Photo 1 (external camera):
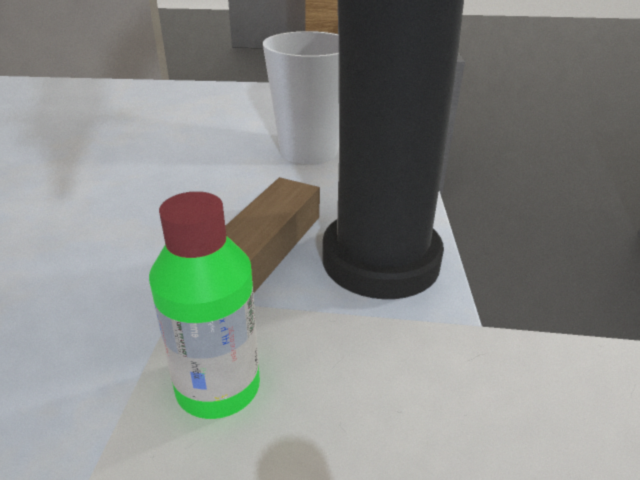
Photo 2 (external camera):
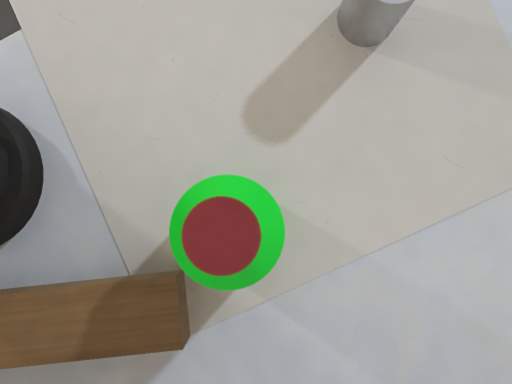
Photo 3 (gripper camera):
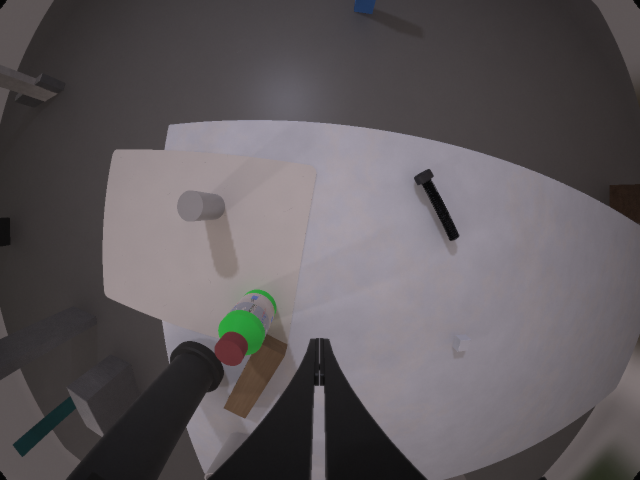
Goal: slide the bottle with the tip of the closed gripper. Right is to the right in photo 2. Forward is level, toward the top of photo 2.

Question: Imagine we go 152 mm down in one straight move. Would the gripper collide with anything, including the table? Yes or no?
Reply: No
